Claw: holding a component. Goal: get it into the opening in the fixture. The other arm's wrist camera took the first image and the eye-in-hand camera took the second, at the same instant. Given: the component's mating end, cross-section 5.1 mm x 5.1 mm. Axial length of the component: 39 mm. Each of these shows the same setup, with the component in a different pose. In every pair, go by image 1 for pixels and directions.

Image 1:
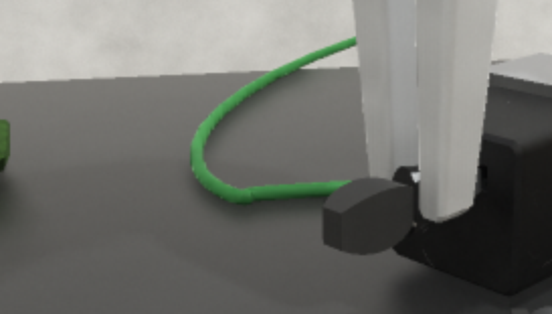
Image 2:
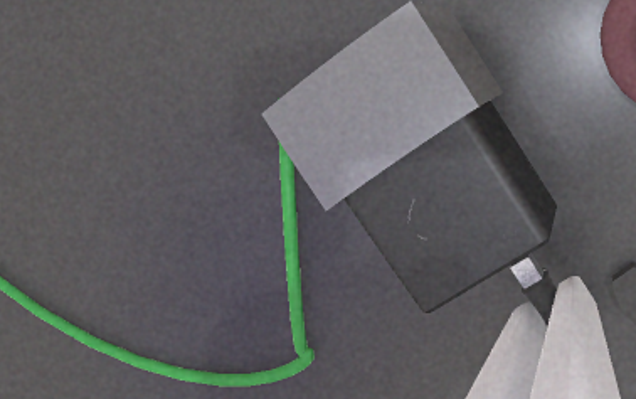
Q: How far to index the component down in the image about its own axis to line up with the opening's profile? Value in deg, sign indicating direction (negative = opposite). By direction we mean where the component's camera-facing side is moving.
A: 0
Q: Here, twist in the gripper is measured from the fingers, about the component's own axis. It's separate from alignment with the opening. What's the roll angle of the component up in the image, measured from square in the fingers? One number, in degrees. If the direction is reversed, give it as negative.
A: 0
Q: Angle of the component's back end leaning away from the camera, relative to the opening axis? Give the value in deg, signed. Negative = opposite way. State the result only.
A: 0
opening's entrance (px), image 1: [476, 176]
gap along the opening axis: 2 mm

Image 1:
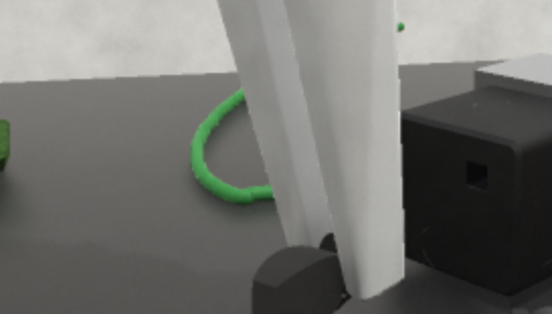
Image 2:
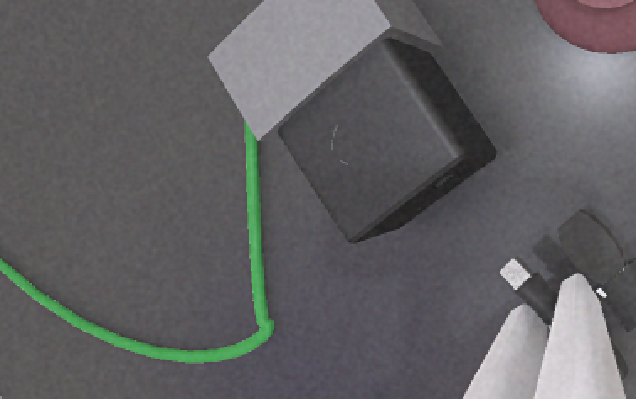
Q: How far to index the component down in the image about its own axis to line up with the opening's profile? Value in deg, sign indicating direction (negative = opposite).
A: 0
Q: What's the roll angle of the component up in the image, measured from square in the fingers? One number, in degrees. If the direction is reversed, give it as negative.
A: 1
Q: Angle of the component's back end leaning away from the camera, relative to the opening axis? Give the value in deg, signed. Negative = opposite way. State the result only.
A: -11
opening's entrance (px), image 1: [476, 176]
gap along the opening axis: 25 mm

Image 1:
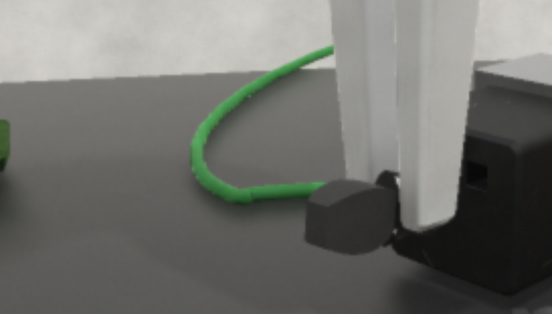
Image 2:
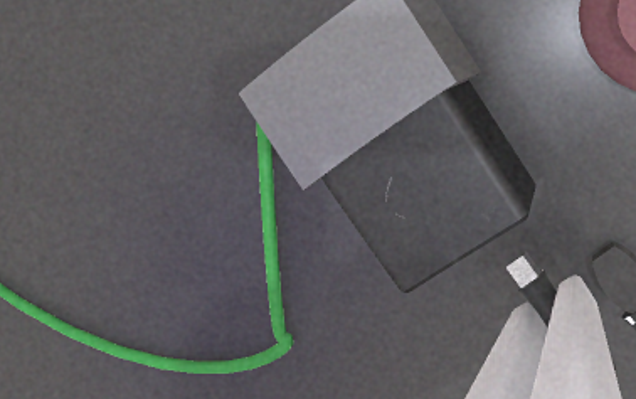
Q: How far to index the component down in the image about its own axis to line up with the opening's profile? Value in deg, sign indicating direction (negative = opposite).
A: 1
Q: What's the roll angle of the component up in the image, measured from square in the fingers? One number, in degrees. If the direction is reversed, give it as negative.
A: 0
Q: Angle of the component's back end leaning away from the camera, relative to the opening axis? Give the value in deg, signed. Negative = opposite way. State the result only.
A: -8
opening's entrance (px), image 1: [476, 176]
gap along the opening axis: 9 mm
